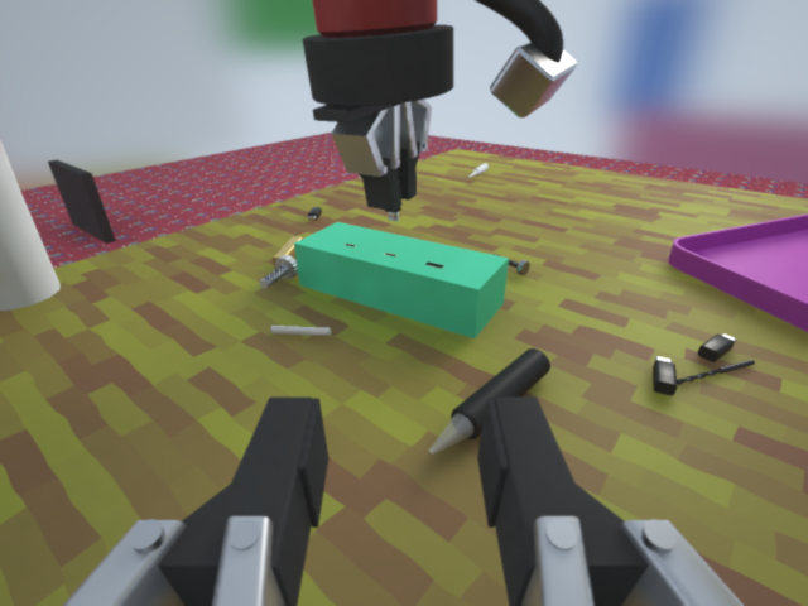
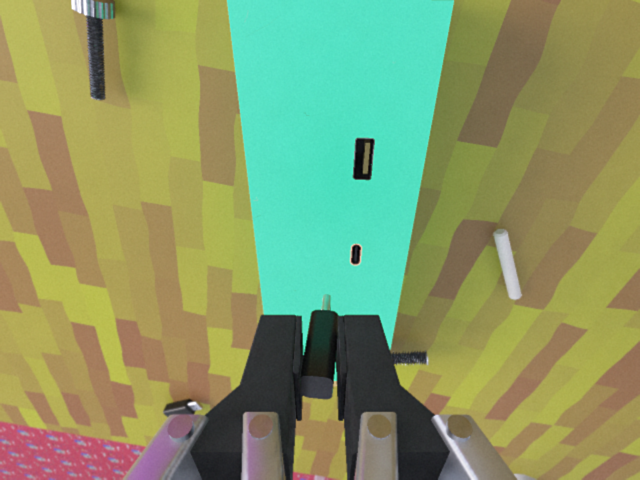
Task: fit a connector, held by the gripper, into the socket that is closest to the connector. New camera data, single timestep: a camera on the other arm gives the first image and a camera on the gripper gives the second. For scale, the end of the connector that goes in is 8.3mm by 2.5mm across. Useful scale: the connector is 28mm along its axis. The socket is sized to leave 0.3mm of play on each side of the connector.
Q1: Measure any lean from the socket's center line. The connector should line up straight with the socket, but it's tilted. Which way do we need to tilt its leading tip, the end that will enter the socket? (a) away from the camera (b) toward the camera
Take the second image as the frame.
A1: a
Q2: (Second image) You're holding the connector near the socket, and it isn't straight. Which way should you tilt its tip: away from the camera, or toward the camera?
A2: away
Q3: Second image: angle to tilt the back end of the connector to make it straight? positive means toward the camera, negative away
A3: +3°
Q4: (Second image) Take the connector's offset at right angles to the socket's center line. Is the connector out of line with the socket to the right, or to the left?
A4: left
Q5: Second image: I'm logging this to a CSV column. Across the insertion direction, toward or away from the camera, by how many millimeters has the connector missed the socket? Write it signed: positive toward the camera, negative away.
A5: -2.0
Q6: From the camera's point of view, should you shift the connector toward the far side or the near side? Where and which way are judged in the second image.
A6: The near side
